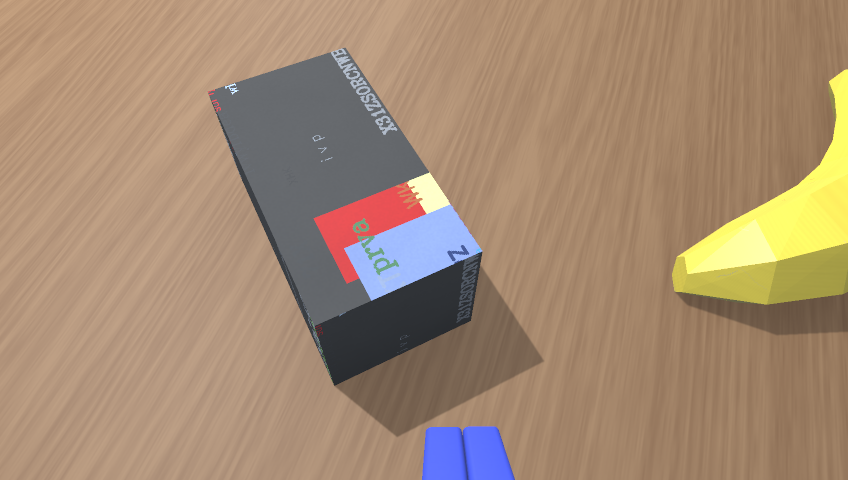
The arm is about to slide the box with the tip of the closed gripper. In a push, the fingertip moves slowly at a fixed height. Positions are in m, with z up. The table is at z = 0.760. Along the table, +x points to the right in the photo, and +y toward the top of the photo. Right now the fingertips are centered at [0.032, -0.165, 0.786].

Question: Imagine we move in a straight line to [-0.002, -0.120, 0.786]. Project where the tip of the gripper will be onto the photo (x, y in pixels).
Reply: [326, 286]

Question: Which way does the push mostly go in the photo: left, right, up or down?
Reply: up

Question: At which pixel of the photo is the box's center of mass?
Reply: [340, 207]

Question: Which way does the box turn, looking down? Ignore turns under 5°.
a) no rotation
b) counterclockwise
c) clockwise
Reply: c
